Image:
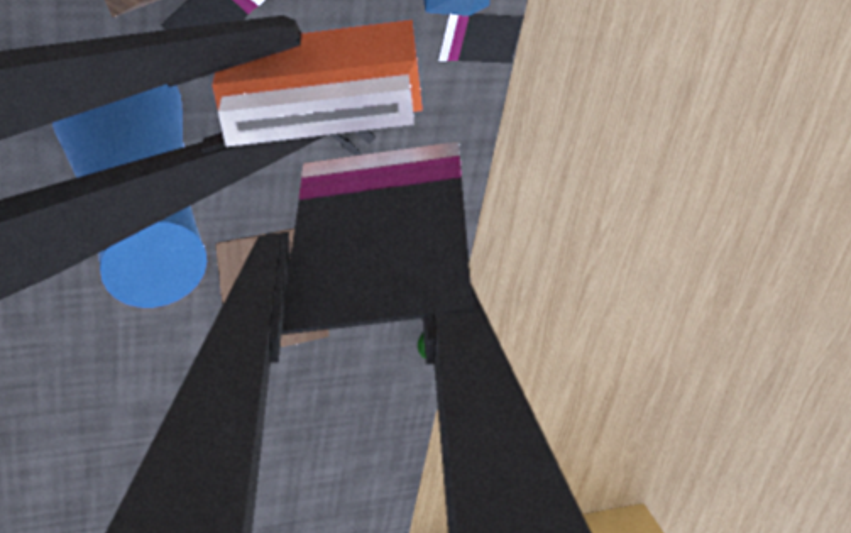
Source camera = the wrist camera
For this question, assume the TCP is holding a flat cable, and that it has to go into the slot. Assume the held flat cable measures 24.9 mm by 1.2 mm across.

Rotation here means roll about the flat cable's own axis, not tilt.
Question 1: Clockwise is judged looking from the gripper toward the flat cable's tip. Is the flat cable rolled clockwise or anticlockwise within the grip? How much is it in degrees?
anticlockwise, 11°
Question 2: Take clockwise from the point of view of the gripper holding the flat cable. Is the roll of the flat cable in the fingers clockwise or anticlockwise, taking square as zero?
anticlockwise
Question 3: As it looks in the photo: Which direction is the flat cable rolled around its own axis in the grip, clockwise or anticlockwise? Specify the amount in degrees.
anticlockwise, 11°
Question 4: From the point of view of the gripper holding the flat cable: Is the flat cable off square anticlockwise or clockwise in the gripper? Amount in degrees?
anticlockwise, 11°
